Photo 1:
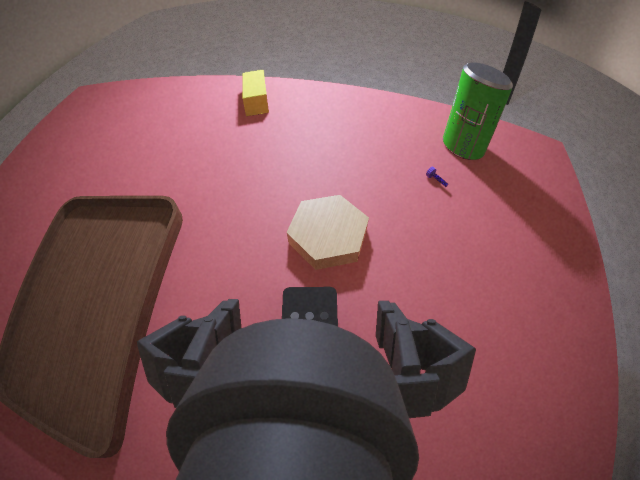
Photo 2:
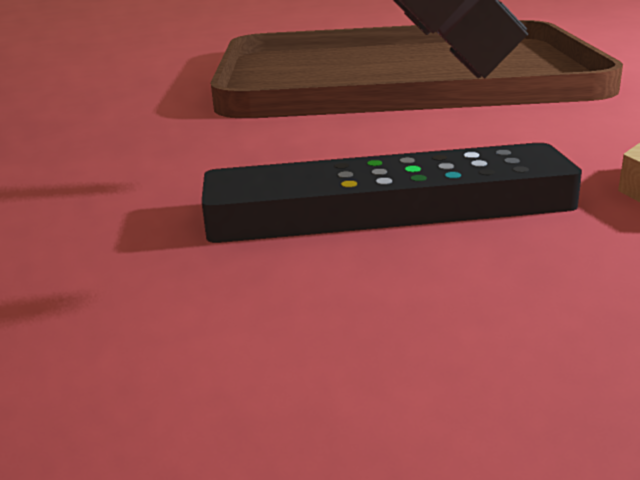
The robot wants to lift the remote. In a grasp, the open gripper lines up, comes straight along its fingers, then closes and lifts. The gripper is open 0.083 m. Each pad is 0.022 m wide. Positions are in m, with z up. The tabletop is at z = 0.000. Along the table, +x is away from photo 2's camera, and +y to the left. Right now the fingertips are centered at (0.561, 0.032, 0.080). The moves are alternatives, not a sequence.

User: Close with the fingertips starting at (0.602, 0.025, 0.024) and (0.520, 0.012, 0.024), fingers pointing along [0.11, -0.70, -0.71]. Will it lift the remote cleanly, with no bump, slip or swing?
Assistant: Yes.

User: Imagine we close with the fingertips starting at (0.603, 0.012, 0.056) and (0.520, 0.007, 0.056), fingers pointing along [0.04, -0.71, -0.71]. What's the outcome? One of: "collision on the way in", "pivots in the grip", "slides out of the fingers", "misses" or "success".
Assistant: misses

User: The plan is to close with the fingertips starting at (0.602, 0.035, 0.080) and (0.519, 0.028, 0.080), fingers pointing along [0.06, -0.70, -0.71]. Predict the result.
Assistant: The fingers miss it, and close on air.

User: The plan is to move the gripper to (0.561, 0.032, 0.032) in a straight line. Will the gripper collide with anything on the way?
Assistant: No

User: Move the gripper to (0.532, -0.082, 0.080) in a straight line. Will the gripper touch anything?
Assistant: No.

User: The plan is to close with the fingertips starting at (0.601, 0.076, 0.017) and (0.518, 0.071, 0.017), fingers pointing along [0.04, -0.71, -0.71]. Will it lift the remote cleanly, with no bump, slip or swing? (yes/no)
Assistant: yes

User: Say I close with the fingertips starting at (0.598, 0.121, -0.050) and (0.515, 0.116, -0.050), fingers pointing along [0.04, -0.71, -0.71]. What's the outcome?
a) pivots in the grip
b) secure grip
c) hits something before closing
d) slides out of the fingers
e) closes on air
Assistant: c
